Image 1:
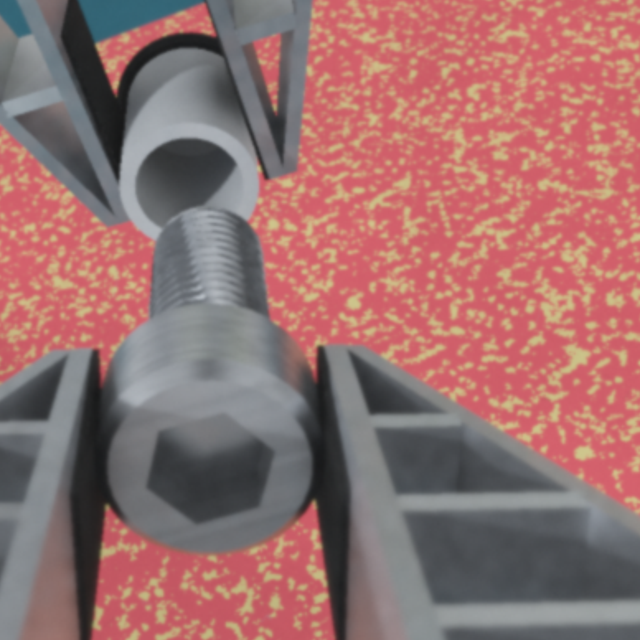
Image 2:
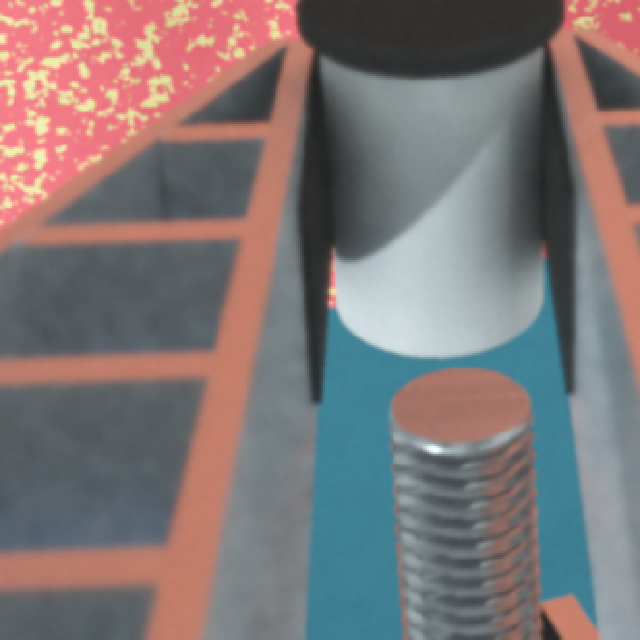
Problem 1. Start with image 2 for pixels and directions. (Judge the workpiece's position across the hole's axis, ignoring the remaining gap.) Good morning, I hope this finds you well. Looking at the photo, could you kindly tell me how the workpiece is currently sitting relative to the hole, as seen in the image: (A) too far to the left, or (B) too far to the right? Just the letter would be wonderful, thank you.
B

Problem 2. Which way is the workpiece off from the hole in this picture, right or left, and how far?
Right, 1.3 mm

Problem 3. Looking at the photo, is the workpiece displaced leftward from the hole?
No

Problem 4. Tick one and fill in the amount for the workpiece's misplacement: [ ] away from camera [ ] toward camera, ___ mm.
Away from camera, 2.5 mm

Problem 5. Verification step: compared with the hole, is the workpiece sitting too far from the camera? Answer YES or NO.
YES

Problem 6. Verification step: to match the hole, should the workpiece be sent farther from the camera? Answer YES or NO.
NO

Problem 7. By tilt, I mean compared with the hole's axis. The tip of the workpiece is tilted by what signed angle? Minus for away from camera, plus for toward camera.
-5°

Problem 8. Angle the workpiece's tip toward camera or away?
toward

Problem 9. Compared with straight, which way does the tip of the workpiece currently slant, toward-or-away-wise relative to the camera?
Away from the camera
